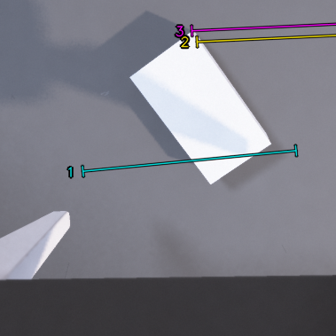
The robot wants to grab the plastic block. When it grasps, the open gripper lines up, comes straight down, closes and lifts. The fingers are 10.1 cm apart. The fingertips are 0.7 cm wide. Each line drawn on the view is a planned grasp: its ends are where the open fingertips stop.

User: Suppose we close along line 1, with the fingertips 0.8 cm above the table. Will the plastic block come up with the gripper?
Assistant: No.
